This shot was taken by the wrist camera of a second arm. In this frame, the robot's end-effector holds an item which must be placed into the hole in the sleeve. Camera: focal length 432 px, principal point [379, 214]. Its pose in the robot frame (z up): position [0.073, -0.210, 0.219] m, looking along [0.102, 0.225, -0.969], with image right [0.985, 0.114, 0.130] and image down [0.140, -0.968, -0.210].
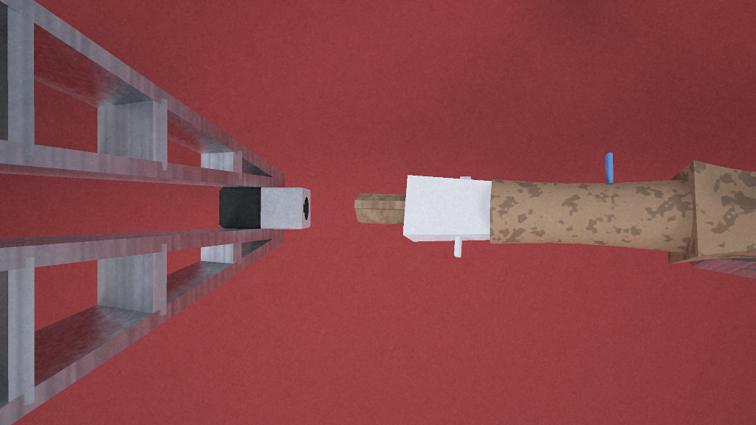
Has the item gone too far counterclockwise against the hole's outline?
No
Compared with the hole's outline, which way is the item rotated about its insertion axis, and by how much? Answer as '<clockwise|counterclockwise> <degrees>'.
clockwise 12
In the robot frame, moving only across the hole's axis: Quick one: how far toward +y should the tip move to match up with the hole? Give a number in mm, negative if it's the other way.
9.1
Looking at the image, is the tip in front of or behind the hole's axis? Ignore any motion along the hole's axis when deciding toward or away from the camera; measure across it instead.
In front
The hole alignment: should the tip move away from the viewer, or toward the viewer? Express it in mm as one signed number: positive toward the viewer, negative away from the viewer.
-38.6
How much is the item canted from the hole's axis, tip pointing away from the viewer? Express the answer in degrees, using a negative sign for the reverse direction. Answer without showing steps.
17
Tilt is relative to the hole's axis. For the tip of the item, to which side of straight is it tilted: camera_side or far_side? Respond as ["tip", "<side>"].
["tip", "far_side"]
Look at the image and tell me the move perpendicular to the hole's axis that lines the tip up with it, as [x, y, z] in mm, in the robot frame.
[4.7, 9.1, -37.2]
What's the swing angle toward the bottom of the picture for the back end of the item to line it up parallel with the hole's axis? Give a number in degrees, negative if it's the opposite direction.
-1
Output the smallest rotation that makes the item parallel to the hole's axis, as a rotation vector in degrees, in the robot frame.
[-2, 16, 5]
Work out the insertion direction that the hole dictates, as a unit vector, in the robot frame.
[-0.98, -0.10, -0.15]
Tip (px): [360, 208]
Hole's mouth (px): [306, 208]
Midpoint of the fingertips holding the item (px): [736, 224]
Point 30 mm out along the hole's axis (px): [407, 209]
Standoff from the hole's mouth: 18.6 mm
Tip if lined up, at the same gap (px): [369, 209]
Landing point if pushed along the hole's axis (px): [271, 207]
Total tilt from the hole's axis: 17 degrees
